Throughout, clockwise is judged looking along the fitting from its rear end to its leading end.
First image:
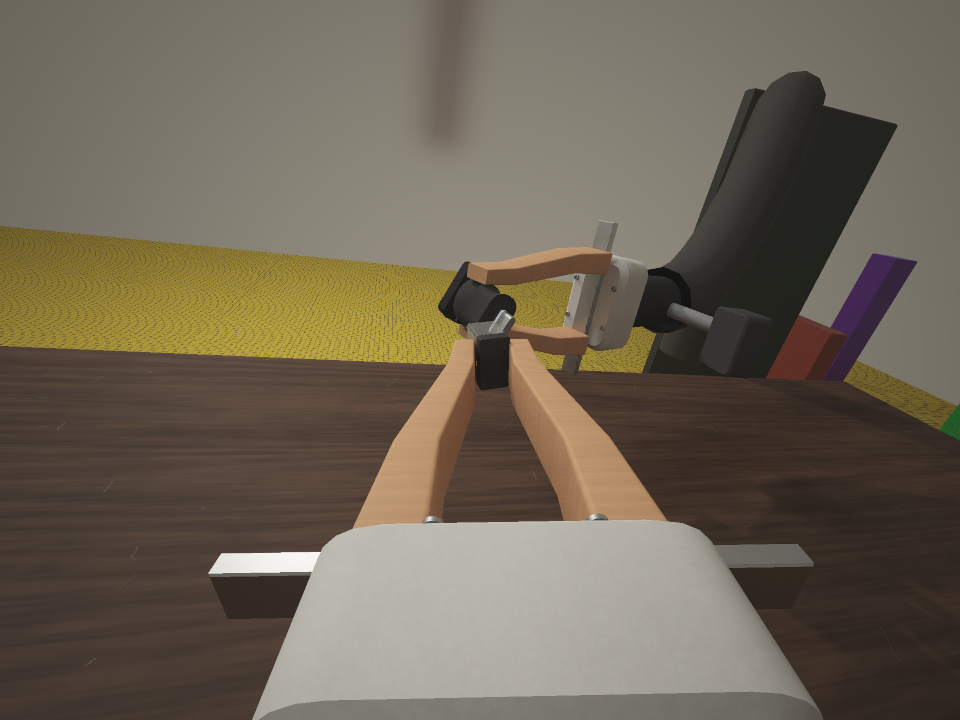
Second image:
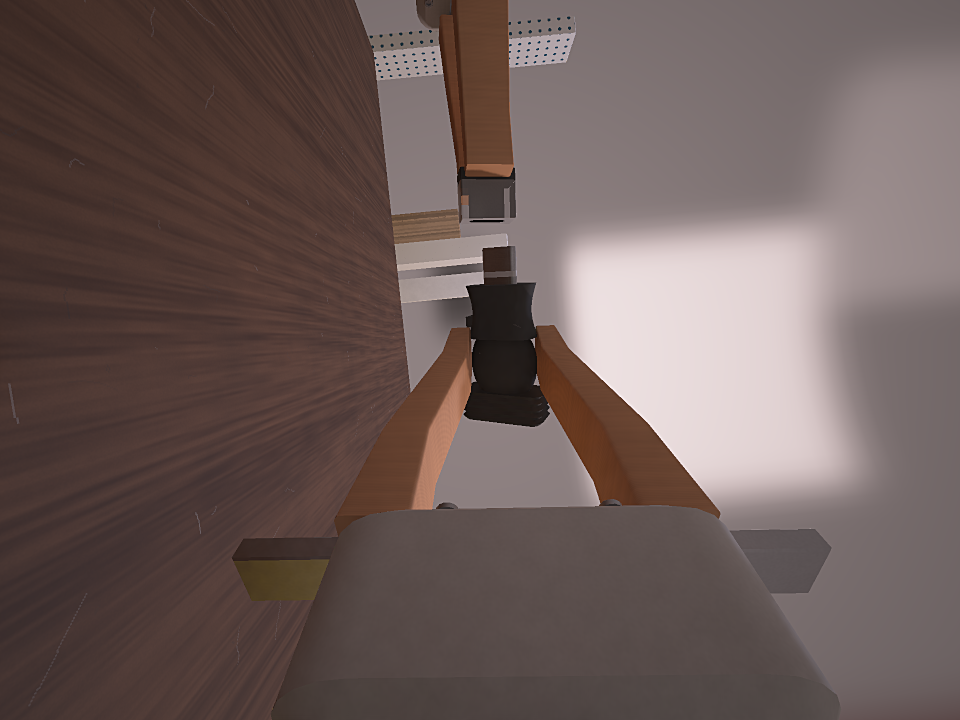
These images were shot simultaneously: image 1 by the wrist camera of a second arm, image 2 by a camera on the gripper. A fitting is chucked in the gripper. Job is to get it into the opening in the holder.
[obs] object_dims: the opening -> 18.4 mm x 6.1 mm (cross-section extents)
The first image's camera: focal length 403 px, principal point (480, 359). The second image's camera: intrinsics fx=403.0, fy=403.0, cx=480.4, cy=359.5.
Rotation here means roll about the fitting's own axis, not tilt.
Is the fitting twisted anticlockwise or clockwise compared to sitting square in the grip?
anticlockwise
